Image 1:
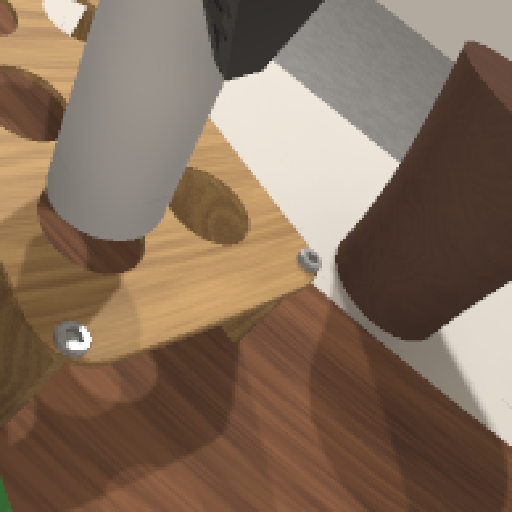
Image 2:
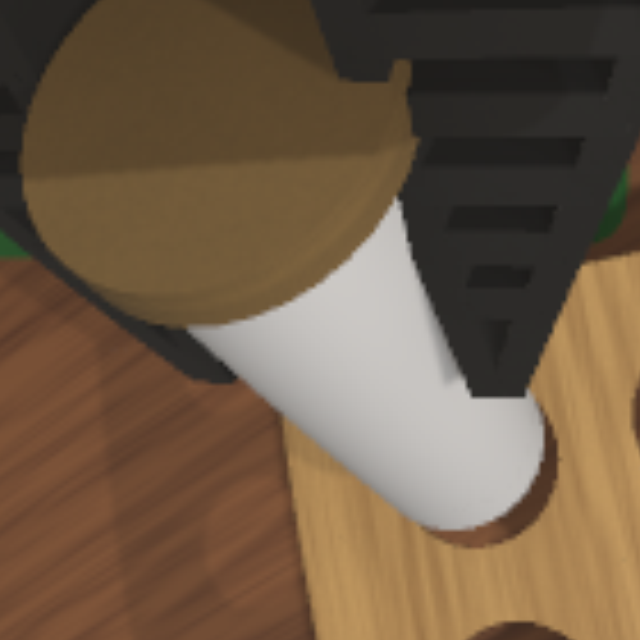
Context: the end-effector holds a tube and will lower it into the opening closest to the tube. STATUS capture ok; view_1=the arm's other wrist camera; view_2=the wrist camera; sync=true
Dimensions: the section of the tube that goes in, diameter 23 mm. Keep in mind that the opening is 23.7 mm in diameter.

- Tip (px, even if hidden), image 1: [104, 196]
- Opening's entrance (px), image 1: [92, 224]
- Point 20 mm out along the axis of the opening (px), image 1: [140, 158]
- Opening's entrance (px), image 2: [473, 460]
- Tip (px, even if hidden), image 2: [456, 442]
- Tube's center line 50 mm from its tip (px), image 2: [335, 284]
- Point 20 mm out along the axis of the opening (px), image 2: [426, 448]
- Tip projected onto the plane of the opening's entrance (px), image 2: [474, 447]
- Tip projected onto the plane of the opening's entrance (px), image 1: [85, 223]
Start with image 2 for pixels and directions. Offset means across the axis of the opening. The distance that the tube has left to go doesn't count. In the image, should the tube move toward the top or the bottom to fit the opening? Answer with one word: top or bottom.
bottom
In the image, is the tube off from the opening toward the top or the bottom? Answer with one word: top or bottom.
top
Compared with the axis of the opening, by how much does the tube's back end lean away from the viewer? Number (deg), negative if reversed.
-1
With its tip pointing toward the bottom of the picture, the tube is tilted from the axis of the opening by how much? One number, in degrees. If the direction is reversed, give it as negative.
+12
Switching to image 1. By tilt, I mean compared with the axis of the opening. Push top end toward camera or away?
away
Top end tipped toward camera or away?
toward
